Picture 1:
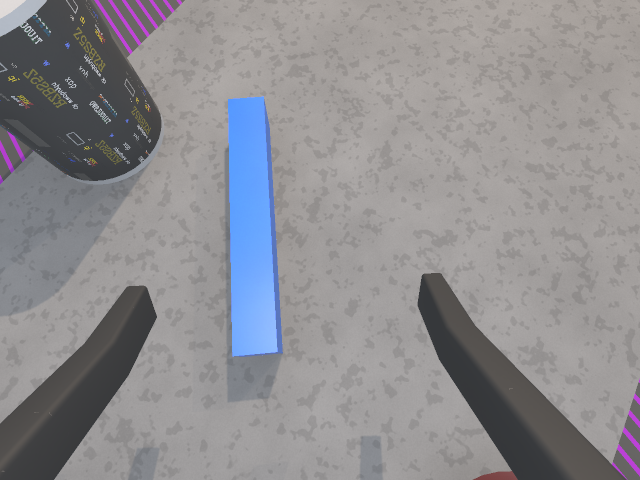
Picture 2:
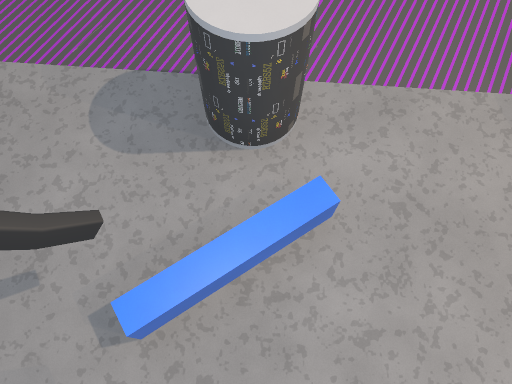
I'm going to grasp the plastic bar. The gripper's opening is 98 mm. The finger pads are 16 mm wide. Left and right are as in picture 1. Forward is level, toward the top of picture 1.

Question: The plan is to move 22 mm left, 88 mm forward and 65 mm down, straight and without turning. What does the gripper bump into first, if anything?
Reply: Nothing
